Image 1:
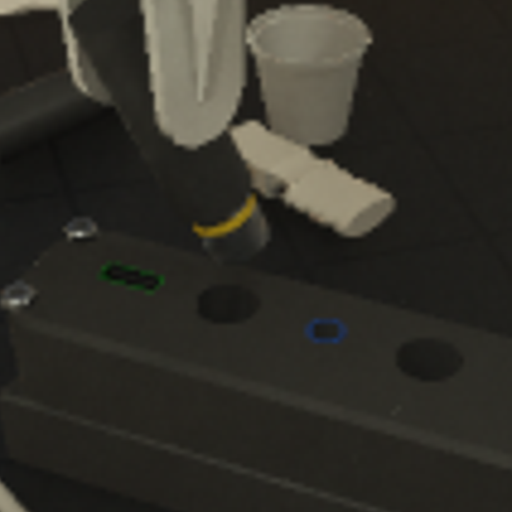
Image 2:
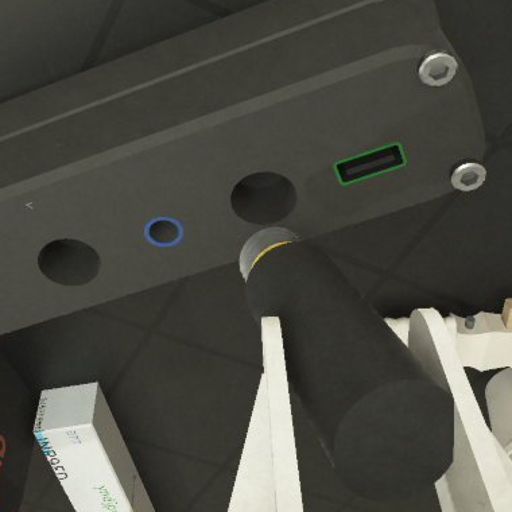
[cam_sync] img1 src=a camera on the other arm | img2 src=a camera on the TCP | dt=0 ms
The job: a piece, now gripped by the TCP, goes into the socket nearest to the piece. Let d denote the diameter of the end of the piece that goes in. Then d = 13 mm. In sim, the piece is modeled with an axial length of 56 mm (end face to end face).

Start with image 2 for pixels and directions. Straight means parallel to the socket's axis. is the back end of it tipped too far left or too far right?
right
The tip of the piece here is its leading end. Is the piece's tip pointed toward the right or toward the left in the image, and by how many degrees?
Toward the left, 13°
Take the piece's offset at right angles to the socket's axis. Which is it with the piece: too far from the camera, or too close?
Too far from the camera, 4.9 mm.
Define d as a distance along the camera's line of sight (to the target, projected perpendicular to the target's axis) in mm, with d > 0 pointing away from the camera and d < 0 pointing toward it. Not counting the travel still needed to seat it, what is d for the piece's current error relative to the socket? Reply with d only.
4.9
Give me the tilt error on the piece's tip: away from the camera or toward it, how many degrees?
Away from the camera, 17°
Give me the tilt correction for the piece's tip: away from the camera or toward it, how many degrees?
Toward the camera, 17°
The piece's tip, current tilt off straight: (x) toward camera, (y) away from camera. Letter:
y
